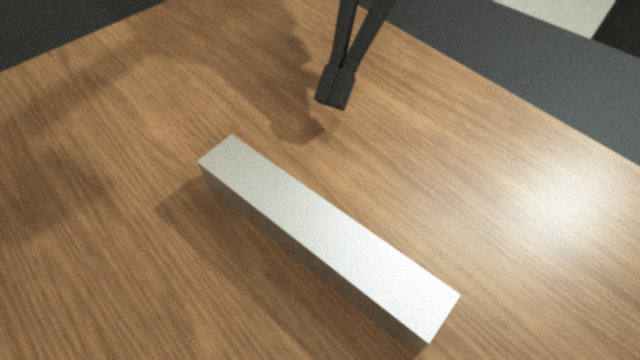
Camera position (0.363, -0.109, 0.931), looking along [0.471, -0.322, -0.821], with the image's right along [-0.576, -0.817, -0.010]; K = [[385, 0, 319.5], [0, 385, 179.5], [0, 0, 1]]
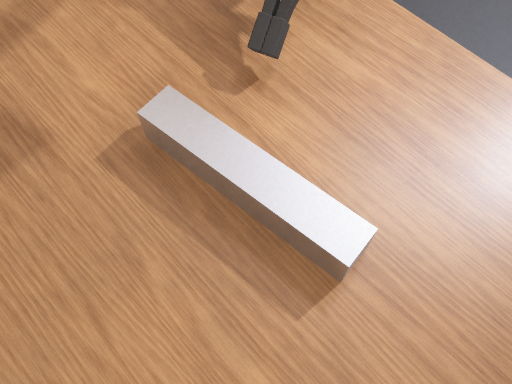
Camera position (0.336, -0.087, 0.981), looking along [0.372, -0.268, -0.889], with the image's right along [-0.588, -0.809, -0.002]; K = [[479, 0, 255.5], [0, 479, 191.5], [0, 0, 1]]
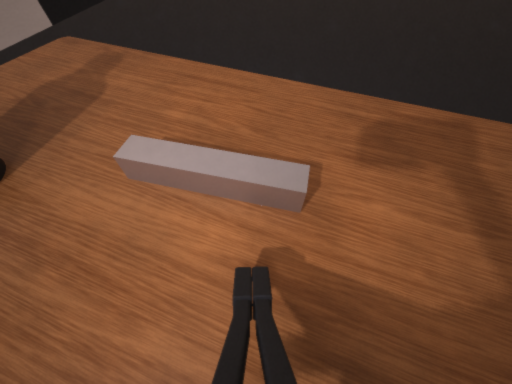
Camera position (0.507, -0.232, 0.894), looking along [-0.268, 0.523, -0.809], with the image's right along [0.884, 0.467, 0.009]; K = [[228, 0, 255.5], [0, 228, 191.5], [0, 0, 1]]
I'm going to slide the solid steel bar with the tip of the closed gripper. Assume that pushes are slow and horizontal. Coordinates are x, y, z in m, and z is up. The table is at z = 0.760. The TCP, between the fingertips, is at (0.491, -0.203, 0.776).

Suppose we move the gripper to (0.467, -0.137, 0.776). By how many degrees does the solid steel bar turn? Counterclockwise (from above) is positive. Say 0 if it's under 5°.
15
